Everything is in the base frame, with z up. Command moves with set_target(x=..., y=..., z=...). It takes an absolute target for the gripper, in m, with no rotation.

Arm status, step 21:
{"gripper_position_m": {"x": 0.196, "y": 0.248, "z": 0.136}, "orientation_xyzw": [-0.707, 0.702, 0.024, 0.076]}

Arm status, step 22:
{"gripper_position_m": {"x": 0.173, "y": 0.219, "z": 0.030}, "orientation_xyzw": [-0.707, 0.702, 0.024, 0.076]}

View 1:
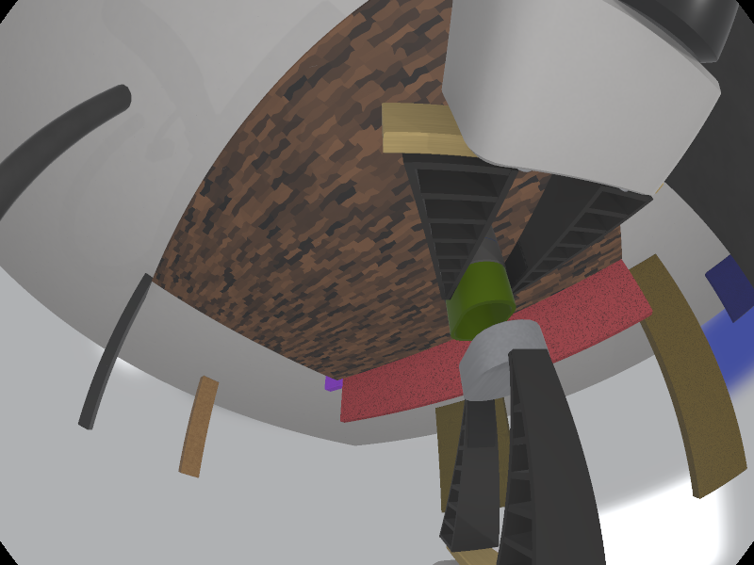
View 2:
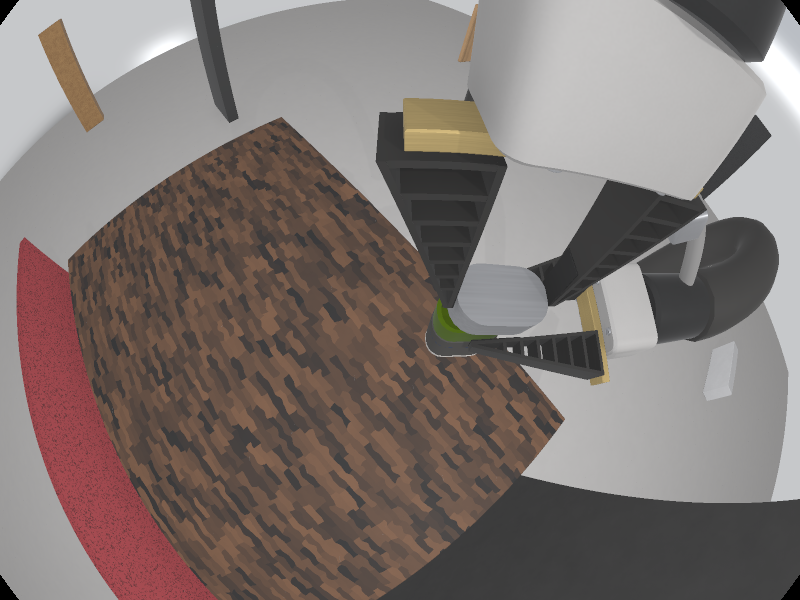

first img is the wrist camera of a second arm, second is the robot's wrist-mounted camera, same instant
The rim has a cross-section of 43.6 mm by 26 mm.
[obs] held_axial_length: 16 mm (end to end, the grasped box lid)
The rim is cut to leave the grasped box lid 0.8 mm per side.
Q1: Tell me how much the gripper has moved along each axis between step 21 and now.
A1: {"x": -0.023, "y": -0.029, "z": -0.106}
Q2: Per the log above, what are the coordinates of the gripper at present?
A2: {"x": 0.173, "y": 0.219, "z": 0.030}
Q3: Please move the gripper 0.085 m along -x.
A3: set_target(x=0.088, y=0.219, z=0.030)
